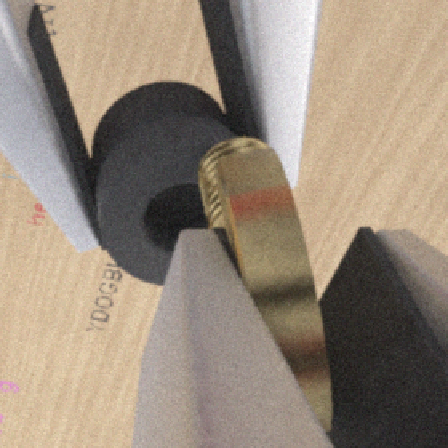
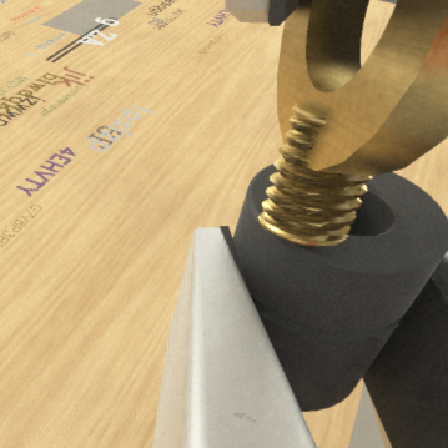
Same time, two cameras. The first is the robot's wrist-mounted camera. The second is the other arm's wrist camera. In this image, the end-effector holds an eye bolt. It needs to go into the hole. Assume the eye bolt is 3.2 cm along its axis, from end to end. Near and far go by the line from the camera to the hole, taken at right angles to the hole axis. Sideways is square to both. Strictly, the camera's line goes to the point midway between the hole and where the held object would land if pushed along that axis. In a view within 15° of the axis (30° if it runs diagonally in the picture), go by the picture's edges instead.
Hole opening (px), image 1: [183, 219]
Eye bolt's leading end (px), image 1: [234, 165]
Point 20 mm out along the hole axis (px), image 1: [215, 315]
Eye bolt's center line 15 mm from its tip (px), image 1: [260, 262]
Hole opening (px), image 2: [346, 205]
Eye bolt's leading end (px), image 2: [300, 229]
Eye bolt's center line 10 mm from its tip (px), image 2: [340, 118]
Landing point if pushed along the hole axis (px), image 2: [296, 239]
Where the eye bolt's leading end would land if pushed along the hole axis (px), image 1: [232, 160]
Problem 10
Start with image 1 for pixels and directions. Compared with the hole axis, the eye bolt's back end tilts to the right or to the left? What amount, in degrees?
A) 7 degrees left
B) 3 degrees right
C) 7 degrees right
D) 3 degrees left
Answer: A
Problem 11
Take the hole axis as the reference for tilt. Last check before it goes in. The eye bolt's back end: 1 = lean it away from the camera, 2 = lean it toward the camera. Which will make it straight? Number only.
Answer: 2
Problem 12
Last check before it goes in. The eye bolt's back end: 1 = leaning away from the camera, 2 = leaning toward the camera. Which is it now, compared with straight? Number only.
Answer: 1
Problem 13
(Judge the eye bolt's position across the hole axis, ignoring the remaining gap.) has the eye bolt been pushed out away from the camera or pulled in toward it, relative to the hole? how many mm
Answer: pulled in toward the camera, 4.5 mm
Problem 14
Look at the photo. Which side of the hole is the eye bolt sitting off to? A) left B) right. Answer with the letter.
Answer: B
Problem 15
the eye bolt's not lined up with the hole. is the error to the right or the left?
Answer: to the right
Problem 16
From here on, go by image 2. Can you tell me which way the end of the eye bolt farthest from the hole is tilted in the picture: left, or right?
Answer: Left
